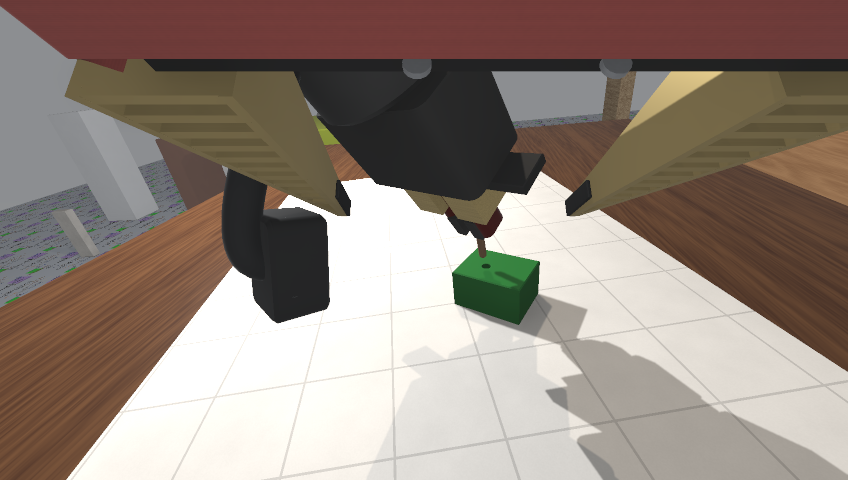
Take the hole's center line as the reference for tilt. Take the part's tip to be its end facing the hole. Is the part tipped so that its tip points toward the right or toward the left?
Its tip points toward the right.
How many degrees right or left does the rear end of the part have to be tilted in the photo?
5° right.
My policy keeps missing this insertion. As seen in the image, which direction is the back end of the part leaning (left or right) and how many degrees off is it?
Left, 5 degrees
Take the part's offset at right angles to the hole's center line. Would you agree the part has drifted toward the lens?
Yes
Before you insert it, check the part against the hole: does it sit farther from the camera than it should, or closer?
Closer
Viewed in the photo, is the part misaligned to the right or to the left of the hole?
Left
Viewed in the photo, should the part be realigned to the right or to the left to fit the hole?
Right
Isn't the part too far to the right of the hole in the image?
No
